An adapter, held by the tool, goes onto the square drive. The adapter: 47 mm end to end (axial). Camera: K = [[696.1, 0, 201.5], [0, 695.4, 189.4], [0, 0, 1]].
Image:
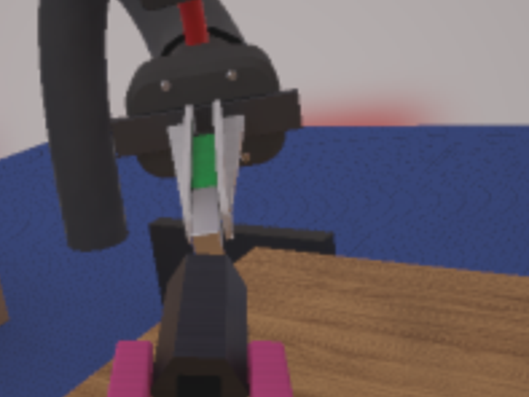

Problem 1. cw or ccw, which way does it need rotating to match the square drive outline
ccw

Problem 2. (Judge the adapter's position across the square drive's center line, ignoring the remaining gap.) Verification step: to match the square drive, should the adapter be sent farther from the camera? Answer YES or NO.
YES

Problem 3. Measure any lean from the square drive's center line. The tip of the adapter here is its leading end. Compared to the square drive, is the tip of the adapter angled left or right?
Right.

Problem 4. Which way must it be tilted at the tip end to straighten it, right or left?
left
